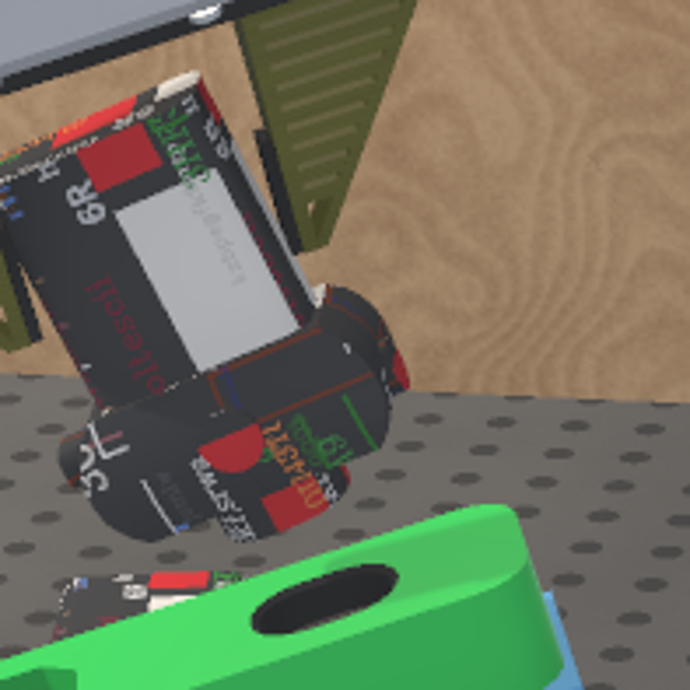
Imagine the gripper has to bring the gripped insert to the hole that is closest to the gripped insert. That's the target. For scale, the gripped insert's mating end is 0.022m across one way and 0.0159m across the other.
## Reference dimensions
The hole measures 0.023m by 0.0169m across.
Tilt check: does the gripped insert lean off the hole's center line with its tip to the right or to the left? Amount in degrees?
Right, 8.2°
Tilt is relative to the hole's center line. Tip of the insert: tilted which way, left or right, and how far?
8.2° to the right
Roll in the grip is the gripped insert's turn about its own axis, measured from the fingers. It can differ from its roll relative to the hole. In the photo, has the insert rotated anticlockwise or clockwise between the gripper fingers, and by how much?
It has rotated 15.6° clockwise between the fingers.
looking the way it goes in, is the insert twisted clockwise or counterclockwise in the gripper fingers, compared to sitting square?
clockwise
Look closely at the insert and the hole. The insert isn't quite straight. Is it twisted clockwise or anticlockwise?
clockwise
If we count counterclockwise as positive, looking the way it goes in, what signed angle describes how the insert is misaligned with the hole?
-9.5°
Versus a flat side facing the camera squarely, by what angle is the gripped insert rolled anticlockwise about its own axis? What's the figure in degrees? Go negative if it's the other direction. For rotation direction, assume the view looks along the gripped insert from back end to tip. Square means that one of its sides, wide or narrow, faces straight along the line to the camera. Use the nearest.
-16.3
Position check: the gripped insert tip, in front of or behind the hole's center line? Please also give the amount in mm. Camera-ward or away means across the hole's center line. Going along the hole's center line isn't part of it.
Behind, 2.4 mm
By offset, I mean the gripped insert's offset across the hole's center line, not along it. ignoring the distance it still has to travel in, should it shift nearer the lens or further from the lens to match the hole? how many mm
nearer the lens, 2.4 mm
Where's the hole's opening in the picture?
[324, 599]
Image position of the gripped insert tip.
[290, 508]
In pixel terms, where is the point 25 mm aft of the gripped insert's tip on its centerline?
[219, 375]
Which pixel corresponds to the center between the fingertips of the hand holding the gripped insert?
[165, 291]
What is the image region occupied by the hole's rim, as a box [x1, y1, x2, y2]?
[255, 566, 392, 632]
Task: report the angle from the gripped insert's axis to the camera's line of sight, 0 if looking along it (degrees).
69.0°
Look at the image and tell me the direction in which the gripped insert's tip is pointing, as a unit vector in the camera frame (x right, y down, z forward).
[0.44, 0.86, 0.24]
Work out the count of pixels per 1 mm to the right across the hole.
6.3
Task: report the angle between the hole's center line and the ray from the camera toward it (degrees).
66.9°
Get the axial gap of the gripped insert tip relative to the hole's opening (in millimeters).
15.5 mm
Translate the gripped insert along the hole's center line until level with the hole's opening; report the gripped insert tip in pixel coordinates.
[320, 594]
